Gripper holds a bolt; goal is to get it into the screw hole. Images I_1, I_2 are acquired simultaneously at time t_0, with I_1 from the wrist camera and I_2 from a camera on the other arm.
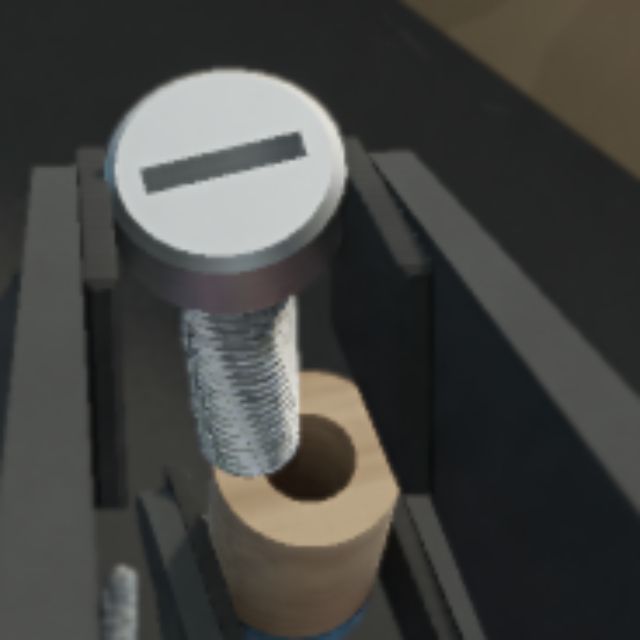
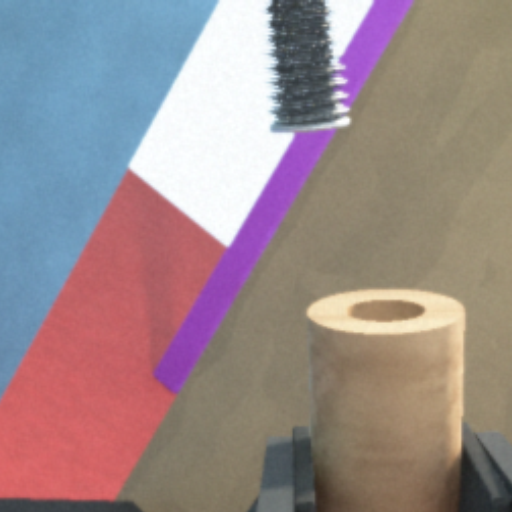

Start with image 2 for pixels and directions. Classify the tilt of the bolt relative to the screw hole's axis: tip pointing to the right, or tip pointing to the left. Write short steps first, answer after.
Tip at (309, 128)
10 mm back along its center line: (299, 16)
If it were straight, that would be at (306, 16)
The difference has a component of 7.9 px to the left
At about 10.87 px/mm, that's 7.9 / 10.87 = 0.7 mm
Its rear end leans asin(0.7 / 10) = 4° that way, so its tip points to the right
Answer: right
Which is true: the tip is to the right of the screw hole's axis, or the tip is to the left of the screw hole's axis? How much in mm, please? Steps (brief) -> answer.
Tip at (309, 128), screw hole at (385, 310)
Gap along the axis ≈ 19.2 mm
Pushed straight in, it lands at (314, 324)
Its miss has a component of 71.6 px to the left
Scale that way ≈ 9.81 px/mm
Offset = 71.6 / 9.81 = 7.3 mm
Answer: left, 7.3 mm
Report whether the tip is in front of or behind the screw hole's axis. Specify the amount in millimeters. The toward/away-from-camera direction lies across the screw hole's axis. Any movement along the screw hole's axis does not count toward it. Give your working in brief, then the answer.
Image 2: tip at (309, 128), screw hole at (385, 310)
Image 1: tip at (249, 433), screw hole at (308, 457)
Let g be the gap along the axis, d the offset away from image 2's camera, and s the offset to the right in image 2
s ≈ -7.3 mm
In image 2 it looks 17.1 mm out along the axis: 0.96 g + 0.28 d + 0.01 s = 17.1
In image 1 it looks 1.0 mm out along the axis: 0.4 g + 0.84 d + 0.38 s = 1.0
Solving: g = 19.3 mm, d = -4.7 mm
Answer: in front, 4.7 mm
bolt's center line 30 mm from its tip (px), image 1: (229, 228)
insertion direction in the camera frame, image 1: [0.01, 0.47, 0.88]
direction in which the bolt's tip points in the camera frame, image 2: [0.10, 0.94, 0.33]
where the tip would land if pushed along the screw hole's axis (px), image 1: (239, 525)
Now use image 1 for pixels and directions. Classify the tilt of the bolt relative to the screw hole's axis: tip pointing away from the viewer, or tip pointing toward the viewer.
toward
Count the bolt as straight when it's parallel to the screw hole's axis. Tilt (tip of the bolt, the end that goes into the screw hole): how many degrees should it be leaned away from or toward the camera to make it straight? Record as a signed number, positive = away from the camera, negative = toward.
2°
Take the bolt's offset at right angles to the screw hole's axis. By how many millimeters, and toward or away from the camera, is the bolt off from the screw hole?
7.1 mm toward the camera.
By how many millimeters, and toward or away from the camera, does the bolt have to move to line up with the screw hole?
7.1 mm away from the camera.
